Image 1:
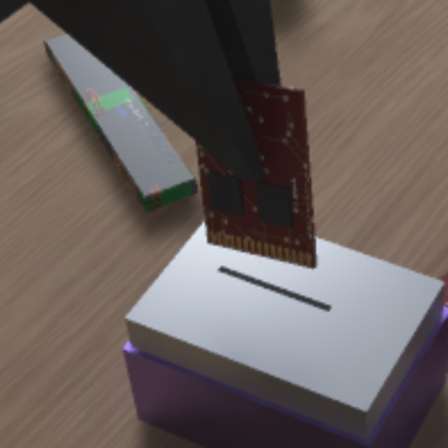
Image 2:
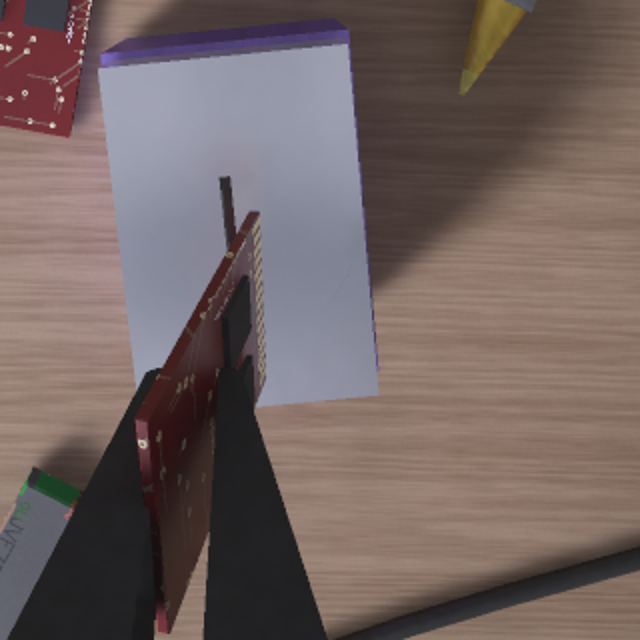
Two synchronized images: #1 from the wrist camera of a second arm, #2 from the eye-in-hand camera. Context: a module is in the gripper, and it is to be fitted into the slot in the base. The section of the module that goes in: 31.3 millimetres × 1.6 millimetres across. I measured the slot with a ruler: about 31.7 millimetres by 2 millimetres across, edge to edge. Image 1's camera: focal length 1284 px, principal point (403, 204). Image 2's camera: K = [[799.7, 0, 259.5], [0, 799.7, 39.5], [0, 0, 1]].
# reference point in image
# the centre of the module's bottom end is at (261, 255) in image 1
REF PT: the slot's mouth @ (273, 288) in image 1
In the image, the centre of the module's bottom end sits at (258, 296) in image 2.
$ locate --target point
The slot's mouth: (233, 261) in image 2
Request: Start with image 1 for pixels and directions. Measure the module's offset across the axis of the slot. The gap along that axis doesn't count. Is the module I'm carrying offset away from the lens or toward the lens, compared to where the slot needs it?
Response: It's offset toward the lens.
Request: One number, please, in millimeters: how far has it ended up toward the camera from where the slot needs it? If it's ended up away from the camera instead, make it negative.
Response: +3.9 mm
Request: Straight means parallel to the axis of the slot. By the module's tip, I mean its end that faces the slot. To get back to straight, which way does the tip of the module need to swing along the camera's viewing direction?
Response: Away from the camera
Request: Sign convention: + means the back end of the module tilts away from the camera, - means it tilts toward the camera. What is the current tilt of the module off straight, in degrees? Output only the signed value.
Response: +20
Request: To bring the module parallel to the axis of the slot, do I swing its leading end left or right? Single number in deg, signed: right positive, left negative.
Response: 0
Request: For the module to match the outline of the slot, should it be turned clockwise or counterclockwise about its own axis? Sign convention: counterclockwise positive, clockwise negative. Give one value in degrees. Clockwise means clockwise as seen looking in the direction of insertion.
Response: +5
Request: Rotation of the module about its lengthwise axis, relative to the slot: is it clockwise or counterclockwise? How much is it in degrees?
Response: clockwise, 5°
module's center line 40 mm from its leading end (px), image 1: (246, 95)
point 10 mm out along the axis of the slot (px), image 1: (271, 260)
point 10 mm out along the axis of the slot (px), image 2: (231, 284)
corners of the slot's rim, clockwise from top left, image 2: (219, 177), (230, 176), (248, 344), (237, 345)
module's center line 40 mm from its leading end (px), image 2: (164, 506)
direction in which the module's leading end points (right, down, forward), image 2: [0.27, -0.31, 0.91]
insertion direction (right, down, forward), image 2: [0.00, -0.10, 0.99]
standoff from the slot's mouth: 16.3 mm
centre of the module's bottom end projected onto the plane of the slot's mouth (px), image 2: (258, 258)
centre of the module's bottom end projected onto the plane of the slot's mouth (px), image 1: (265, 300)
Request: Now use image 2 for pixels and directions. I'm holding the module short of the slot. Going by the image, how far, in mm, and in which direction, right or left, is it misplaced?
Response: 4.5 mm, right
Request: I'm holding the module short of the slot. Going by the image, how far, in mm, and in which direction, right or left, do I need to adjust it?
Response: 4.5 mm, left
